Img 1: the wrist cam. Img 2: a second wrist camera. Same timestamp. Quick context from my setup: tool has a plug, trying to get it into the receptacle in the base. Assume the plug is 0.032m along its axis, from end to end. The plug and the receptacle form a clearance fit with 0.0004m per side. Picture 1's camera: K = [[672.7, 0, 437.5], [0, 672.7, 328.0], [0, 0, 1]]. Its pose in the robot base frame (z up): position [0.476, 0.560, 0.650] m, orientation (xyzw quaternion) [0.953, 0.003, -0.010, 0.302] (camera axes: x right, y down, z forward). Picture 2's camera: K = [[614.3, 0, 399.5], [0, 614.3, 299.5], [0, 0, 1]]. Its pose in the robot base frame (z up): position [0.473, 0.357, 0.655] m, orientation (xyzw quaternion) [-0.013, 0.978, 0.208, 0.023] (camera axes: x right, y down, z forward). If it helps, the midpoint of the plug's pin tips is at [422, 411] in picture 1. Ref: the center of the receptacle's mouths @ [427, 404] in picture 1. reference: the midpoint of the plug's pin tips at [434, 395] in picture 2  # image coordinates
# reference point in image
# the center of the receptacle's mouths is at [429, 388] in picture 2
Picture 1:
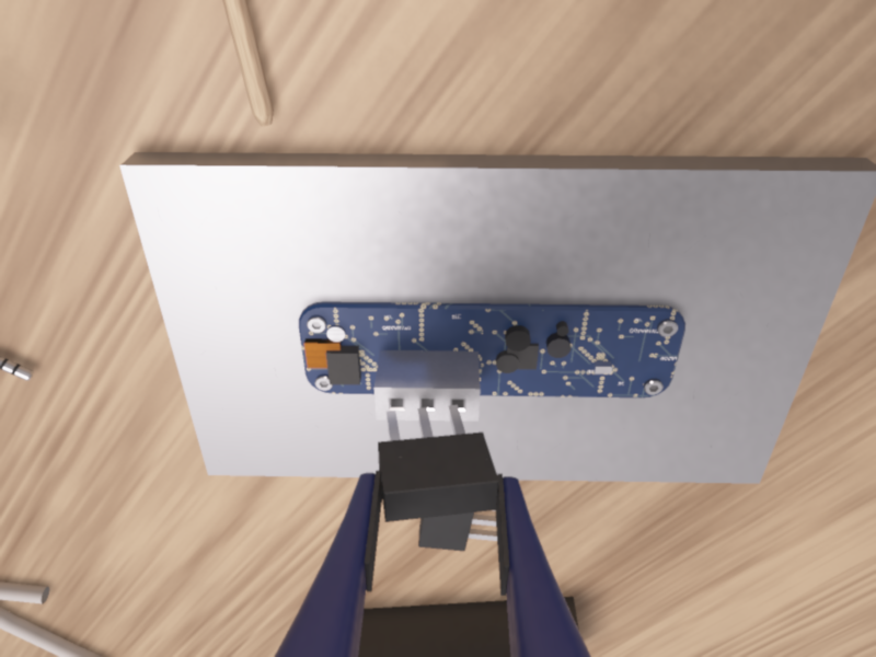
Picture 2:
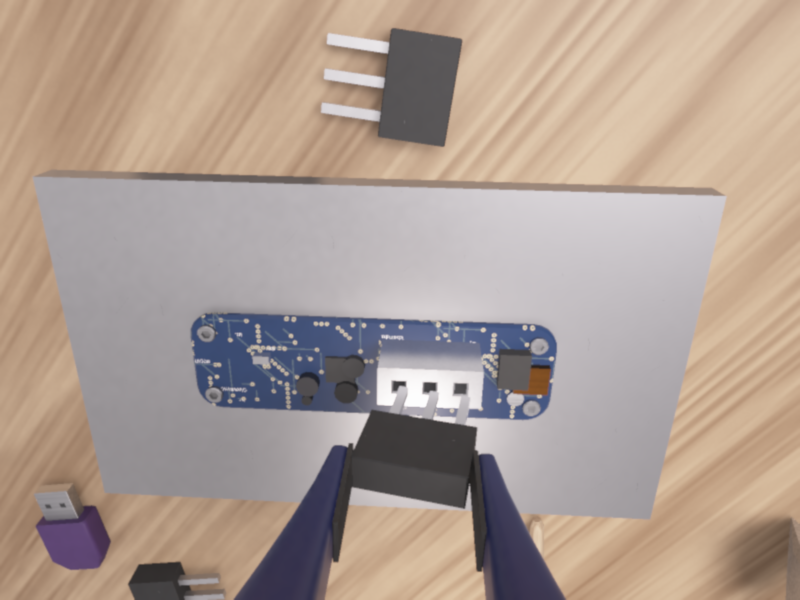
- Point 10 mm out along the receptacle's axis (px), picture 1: [425, 431]
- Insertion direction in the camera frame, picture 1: [0.02, -0.58, 0.82]
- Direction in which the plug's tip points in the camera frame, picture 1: [-0.16, -0.52, 0.84]
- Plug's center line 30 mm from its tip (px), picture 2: [409, 477]
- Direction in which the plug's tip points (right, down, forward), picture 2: [0.23, -0.45, 0.86]
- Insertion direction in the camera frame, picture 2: [0.05, -0.41, 0.91]
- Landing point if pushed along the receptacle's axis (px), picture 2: [434, 389]
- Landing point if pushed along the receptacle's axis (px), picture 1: [422, 404]
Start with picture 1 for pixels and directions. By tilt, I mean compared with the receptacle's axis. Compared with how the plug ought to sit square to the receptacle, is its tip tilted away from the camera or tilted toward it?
Away from the camera
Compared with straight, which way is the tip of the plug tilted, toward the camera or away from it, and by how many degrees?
Away from the camera, 4°
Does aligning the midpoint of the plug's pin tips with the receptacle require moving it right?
Yes
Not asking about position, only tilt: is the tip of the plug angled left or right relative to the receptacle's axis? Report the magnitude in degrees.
Left, 10 deg
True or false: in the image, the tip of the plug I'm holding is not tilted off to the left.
False
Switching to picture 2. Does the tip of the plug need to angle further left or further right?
Further left
